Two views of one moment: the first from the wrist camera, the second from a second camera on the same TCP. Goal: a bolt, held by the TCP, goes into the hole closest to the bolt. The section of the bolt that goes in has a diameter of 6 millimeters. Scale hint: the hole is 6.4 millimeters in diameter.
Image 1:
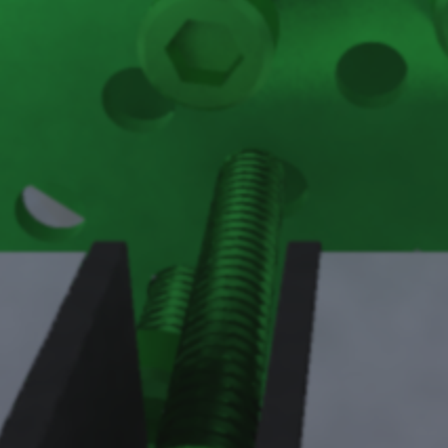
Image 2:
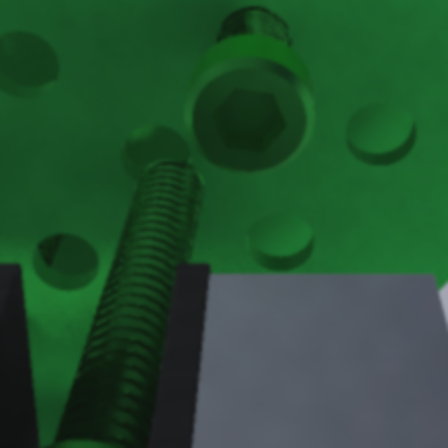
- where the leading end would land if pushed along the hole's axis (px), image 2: (173, 177)
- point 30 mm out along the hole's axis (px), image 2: (93, 405)
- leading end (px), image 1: (252, 176)
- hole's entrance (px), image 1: (272, 189)
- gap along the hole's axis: 1.2 mm
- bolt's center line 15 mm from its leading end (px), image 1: (233, 286)

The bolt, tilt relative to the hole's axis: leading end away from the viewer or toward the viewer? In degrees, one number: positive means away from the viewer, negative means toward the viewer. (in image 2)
0
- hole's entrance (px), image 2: (155, 156)
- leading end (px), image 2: (172, 184)
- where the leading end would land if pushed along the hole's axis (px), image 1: (254, 168)

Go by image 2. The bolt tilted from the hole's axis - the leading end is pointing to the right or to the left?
right

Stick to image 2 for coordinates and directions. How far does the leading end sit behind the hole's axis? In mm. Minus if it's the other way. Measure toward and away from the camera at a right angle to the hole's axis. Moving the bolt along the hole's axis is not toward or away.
1.7

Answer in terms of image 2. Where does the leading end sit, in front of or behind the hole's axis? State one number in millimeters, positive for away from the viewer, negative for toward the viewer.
1.7
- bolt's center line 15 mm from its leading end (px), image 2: (144, 289)
